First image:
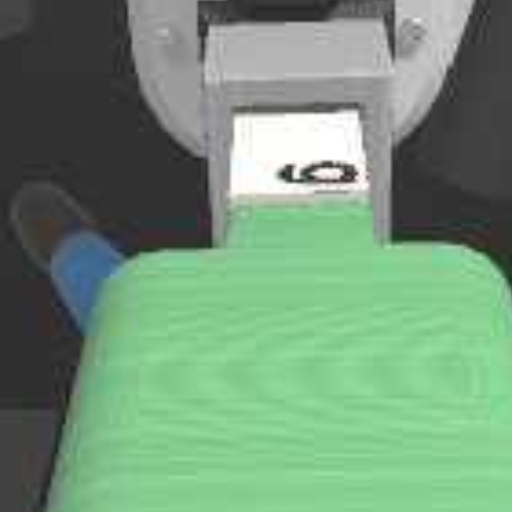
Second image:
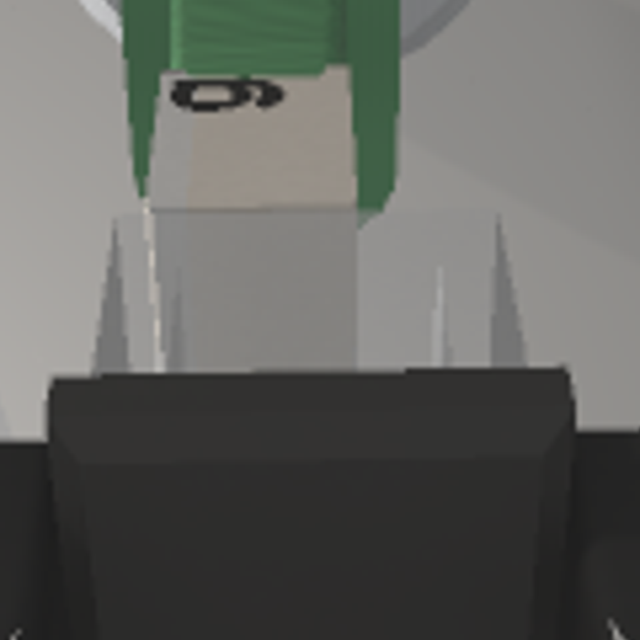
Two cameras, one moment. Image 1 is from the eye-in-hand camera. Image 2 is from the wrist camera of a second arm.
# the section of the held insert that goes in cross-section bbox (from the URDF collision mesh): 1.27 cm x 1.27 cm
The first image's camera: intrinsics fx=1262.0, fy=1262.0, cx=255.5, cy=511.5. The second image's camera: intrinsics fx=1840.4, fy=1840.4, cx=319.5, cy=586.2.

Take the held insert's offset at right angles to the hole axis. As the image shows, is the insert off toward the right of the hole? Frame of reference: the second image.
No
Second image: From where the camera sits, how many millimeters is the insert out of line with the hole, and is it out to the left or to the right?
3 mm, to the left
